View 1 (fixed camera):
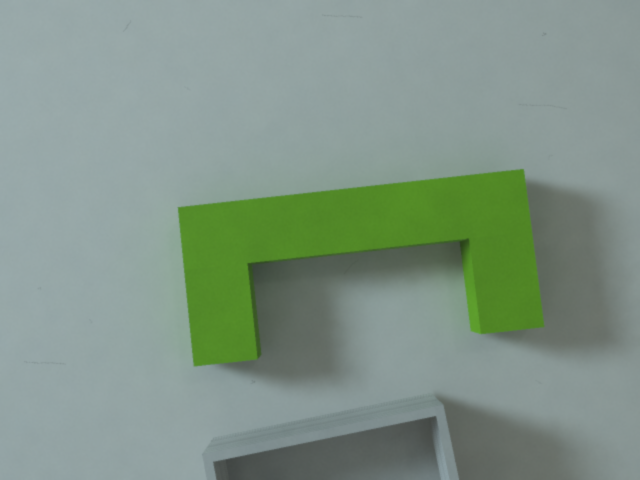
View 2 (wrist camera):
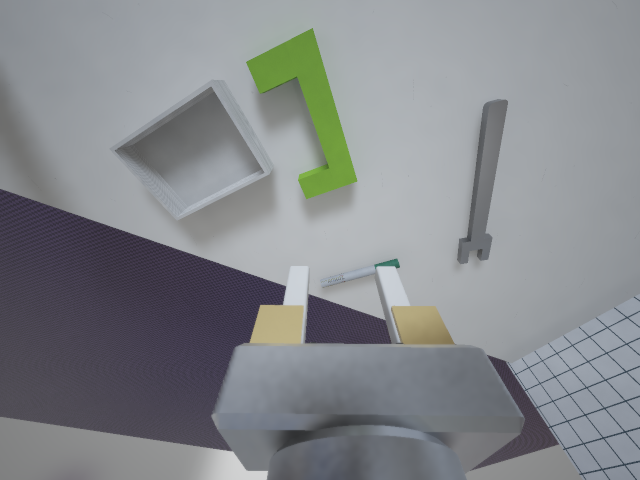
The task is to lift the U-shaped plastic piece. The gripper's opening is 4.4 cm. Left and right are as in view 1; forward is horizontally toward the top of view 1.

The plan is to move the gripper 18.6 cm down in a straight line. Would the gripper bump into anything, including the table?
Yes.
